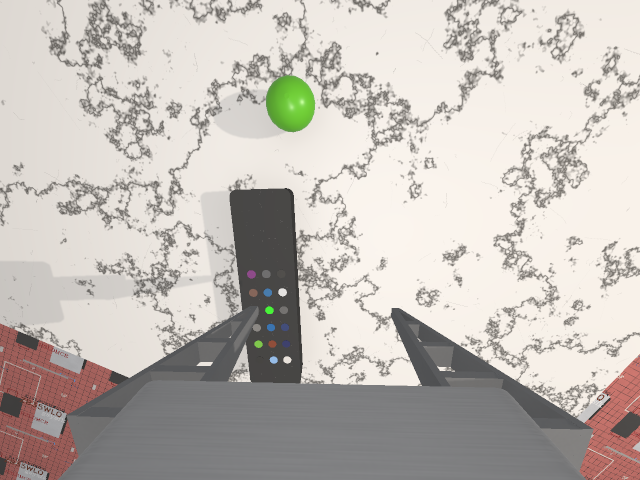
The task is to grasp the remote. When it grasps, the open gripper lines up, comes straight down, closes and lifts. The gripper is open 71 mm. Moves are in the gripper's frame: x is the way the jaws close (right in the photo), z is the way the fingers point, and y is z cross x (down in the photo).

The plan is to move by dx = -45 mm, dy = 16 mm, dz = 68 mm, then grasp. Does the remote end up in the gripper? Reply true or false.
true
